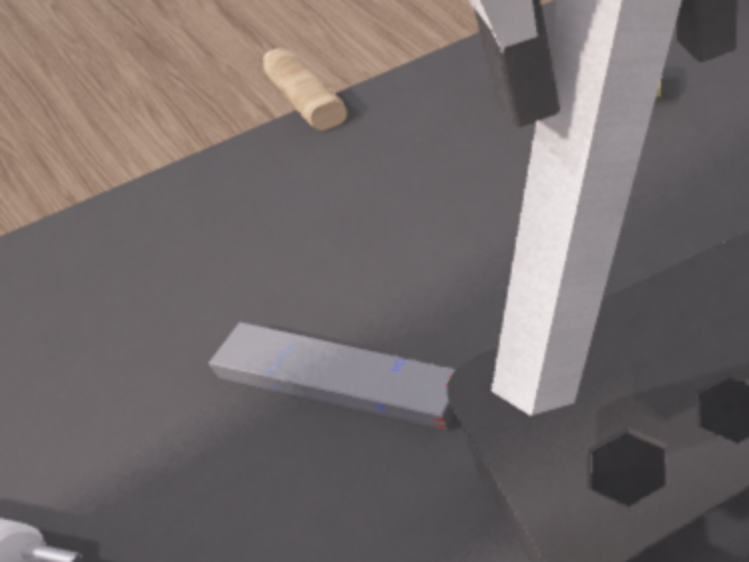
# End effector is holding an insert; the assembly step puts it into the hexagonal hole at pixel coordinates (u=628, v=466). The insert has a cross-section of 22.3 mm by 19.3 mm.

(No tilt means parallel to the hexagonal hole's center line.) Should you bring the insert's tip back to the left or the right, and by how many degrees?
The right, 15°
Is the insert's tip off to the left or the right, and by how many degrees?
The left, 15°
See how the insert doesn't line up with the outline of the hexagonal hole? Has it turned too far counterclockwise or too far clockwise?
clockwise
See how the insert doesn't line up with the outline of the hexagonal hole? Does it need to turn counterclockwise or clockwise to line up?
counterclockwise
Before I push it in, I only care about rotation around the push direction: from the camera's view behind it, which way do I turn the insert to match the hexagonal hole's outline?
Counterclockwise
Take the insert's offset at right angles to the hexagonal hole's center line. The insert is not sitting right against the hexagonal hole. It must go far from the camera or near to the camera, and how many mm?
Near to the camera, by 10.3 mm.
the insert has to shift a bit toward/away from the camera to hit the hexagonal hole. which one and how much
toward, 10.3 mm
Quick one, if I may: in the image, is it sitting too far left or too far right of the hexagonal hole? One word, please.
left
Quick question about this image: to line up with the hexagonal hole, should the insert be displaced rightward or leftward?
It should be displaced rightward.
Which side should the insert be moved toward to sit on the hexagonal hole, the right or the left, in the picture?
right
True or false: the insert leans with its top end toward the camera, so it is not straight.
False
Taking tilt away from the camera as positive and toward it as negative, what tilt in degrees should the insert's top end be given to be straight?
-4°
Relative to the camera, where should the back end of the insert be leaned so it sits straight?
Toward the camera
